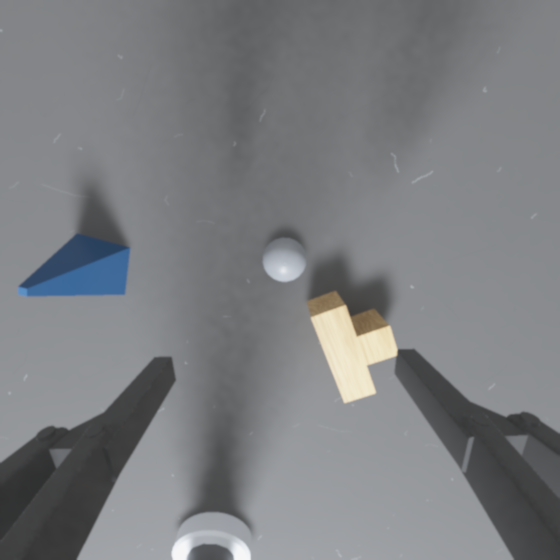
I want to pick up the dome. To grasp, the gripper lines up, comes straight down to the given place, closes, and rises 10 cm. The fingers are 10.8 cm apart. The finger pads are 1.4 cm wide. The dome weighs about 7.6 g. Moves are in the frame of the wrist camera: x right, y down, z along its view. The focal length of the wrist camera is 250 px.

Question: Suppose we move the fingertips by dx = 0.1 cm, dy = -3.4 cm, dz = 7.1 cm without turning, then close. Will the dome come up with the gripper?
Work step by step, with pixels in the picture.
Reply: Open fingertips: (214, 292) and (354, 287)
Their height above the table: 2.2 cm
Way in: clear.
Between the pads: nothing. They close 0.8 cm short of it.
Answer: No

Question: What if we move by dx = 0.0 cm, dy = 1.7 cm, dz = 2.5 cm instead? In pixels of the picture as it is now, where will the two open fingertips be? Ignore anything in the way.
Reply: (192, 381) and (375, 376)

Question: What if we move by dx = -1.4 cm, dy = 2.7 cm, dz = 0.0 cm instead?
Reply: (145, 423) and (366, 416)

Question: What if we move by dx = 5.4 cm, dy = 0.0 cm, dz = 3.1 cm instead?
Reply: (283, 350) and (459, 345)

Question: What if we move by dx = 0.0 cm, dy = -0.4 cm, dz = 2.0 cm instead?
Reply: (188, 350) and (379, 344)

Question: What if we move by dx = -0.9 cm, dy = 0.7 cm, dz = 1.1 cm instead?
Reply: (165, 374) and (368, 368)

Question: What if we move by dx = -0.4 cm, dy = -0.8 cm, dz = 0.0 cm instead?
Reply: (166, 352) and (387, 345)

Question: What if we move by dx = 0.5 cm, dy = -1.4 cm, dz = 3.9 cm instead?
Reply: (207, 324) and (375, 319)
